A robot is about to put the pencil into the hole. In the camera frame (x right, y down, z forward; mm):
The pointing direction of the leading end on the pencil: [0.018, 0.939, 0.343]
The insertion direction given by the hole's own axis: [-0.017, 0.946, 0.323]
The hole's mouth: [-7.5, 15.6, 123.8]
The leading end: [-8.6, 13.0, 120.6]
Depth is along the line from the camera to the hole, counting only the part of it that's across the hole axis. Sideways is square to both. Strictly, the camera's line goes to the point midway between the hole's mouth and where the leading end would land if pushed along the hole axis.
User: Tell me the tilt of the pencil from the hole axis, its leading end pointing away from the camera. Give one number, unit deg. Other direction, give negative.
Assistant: 1

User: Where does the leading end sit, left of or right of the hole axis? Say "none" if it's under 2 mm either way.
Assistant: none

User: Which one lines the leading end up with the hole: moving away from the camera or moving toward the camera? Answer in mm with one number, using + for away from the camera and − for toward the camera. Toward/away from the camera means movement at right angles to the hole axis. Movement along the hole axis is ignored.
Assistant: 2

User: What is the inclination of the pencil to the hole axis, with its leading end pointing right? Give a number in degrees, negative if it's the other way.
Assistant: 2
